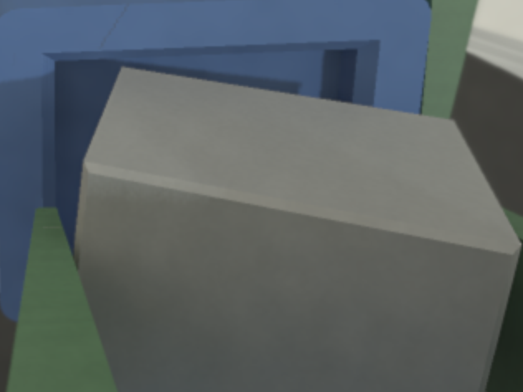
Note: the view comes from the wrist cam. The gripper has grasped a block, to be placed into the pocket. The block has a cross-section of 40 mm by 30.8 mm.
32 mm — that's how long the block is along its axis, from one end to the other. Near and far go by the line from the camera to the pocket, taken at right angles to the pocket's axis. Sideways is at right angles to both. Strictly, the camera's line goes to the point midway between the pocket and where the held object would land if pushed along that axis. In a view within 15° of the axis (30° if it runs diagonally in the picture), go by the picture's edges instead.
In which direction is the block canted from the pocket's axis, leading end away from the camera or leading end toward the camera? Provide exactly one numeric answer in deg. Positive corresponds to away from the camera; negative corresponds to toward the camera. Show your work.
Leading end at (261, 198)
30 mm back along its center line: (264, 331)
If it were straight, that would be at (360, 354)
The difference has a component of 51.4 px toward the camera
At about 8.11 px/mm, that's 51.4 / 8.11 = 6.3 mm
Its back end leans asin(6.3 / 30) = 12° that way, so its leading end points away from the camera
Answer: +12

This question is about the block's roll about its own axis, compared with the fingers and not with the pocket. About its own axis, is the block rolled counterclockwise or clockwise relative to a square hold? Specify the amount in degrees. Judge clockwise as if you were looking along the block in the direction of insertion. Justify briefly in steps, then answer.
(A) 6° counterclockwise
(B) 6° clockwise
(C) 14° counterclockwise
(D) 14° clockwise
Across its leading end, its midline runs from (116, 171) to (420, 229)
Square in the fingers, that would run from (115, 184) to (422, 214)
So it's rolled about 6° clockwise
Answer: B

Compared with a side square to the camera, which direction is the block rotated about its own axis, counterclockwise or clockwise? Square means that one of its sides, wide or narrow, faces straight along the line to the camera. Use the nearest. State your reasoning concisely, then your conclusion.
Across its leading end, its midline runs from (116, 171) to (420, 229)
Square to the camera, that would run from (115, 191) to (423, 206)
So it's rolled about 9° clockwise
Answer: Clockwise

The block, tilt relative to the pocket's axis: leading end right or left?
Right

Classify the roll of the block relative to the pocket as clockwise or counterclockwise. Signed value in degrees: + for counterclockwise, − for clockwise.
-5

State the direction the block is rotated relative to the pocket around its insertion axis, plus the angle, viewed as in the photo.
clockwise, 5°

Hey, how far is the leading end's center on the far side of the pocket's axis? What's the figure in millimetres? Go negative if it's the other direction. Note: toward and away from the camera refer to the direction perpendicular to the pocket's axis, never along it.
+3.9
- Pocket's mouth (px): (205, 167)
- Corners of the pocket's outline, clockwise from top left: (56, 66), (364, 54), (342, 260), (57, 272)
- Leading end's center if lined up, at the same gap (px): (219, 192)
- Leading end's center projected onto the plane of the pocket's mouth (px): (245, 173)
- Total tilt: 18°
